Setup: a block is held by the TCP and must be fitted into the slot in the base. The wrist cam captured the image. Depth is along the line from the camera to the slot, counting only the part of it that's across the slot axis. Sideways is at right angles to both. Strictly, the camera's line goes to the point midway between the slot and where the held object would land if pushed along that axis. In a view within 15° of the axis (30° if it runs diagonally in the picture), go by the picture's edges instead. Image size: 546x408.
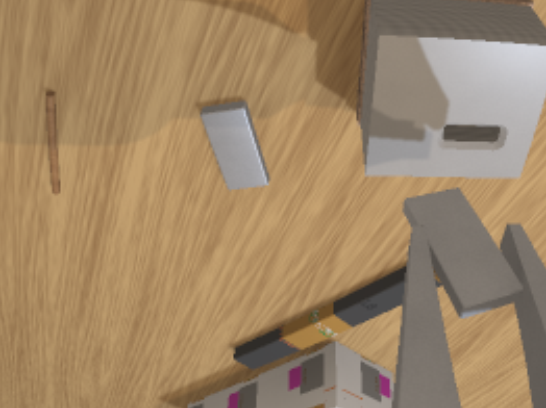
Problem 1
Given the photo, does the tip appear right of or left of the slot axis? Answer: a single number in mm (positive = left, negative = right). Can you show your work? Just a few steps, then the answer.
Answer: Tip at (431, 198), slot at (472, 137)
Gap along the axis ≈ 22.7 mm
Pushed straight in, it lands at (421, 151)
Its miss has a component of 53.7 px left
Scale that way ≈ 2.97 px/mm
Offset = 53.7 / 2.97 = 18.1 mm
So: 18.1

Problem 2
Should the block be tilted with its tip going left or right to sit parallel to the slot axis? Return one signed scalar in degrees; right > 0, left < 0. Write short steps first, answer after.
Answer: Tip at (431, 198)
30 mm back along its center line: (474, 271)
If it were straight, that would be at (445, 276)
The difference has a component of 28.3 px right
At about 3.68 px/mm, that's 28.3 / 3.68 = 7.7 mm
Its tail end leans asin(7.7 / 30) = 15° that way, so its tip points left
So: 15
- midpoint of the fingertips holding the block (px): (463, 235)
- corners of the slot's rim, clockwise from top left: (445, 127), (502, 129), (498, 145), (442, 144)
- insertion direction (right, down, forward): [0.00, -0.65, 0.76]
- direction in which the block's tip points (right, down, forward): [-0.27, -0.62, 0.73]
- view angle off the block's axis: 51 deg
